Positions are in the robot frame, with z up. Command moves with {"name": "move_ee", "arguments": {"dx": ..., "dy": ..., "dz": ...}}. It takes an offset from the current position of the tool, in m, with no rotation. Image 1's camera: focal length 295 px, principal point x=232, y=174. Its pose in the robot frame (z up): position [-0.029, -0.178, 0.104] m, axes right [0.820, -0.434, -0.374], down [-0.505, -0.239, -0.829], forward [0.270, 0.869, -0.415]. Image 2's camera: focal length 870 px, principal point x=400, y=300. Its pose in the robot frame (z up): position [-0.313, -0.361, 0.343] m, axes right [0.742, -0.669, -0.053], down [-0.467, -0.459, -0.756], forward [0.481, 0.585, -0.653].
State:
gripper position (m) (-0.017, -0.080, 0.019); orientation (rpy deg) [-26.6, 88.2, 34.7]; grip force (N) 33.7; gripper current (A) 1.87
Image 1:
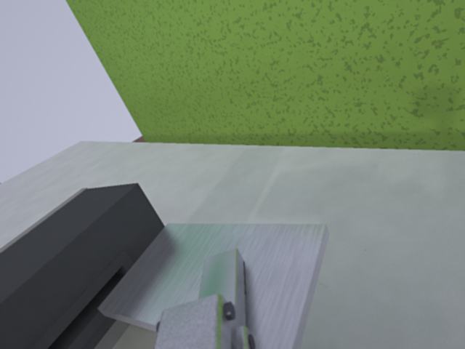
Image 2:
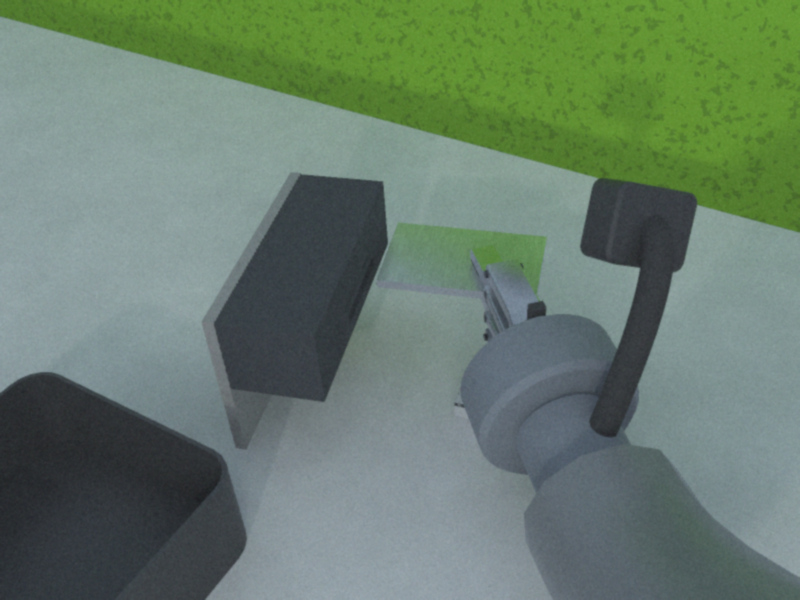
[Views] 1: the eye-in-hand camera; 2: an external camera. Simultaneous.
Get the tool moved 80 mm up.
{"name": "move_ee", "arguments": {"dx": 0.000, "dy": 0.000, "dz": 0.080}}

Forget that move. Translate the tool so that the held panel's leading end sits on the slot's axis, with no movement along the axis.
{"name": "move_ee", "arguments": {"dx": -0.027, "dy": -0.019, "dz": -0.001}}
